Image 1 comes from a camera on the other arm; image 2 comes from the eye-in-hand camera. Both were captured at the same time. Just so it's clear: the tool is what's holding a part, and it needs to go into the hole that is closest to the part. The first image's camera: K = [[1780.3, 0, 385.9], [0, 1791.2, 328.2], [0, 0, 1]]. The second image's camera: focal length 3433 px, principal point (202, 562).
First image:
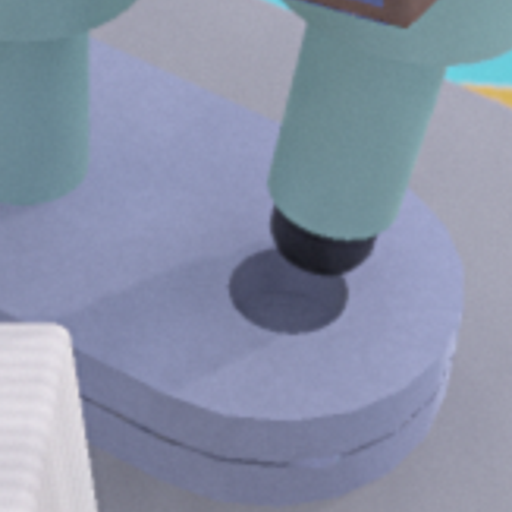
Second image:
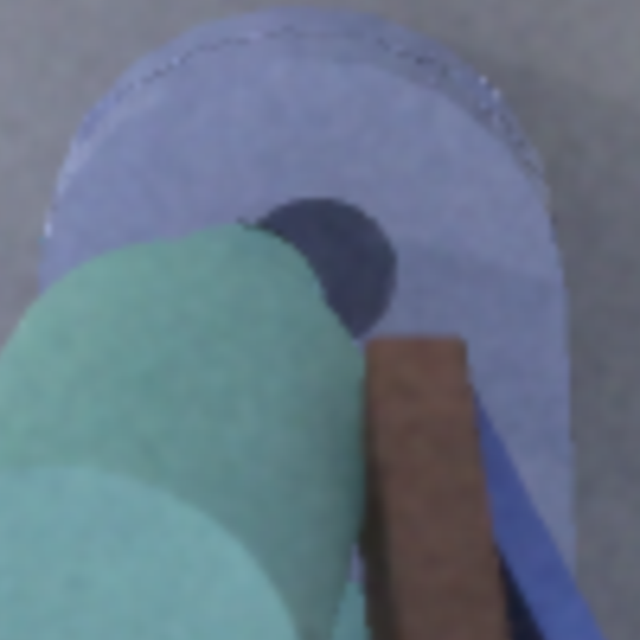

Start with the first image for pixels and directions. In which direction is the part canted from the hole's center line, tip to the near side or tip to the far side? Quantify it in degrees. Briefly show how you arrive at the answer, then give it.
Tip at (318, 243)
10 mm back along its center line: (349, 141)
If it were straight, that would be at (331, 142)
The difference has a component of 4.5 px to the far side
At about 9.22 px/mm, that's 4.5 / 9.22 = 0.5 mm
Its back end leans asin(0.5 / 10) = 3° that way, so its tip points to the near side
Final answer: Near side, 3°
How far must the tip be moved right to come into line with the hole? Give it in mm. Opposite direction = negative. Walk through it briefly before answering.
Tip at (318, 243), hole at (288, 290)
Gap along the axis ≈ 1.8 mm
Pushed straight in, it lands at (316, 261)
Its miss has a component of 24.4 px right
Scale that way ≈ 13.32 px/mm
Offset = 24.4 / 13.32 = 1.8 mm
Final answer: -1.8
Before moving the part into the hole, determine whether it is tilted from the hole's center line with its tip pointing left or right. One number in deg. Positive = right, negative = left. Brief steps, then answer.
Tip at (318, 243)
10 mm back along its center line: (349, 141)
If it were straight, that would be at (331, 142)
The difference has a component of 17.4 px right
At about 14.05 px/mm, that's 17.4 / 14.05 = 1.2 mm
Its back end leans asin(1.2 / 10) = 7° that way, so its tip points left
Final answer: -7
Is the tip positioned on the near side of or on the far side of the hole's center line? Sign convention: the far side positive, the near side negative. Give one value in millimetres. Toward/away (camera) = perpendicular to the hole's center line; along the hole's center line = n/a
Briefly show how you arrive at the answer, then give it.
The first image: tip at (318, 243), hole at (288, 290)
The second image: tip at (246, 287), hole at (316, 273)
Let g be the gap along the axis, d the offset away from the first image's camera, and s the offset to the right in the first image
s ≈ 1.8 mm
In the first image it looks 3.7 mm out along the axis: 0.7 g + 0.71 d - 0.01 s = 3.7
In the second image it looks -3.9 mm across the axis (right is positive): -0.87 d - 0.5 s = -3.9
Solving: g = 1.8 mm, d = 3.4 mm
Final answer: 3.4
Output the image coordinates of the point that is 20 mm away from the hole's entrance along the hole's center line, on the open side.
(312, 78)
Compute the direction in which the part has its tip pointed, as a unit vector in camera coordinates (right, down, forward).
[-0.24, 0.70, 0.67]
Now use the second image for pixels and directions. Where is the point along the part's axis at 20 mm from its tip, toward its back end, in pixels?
(196, 402)
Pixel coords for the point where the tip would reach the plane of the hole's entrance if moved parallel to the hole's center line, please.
(247, 275)
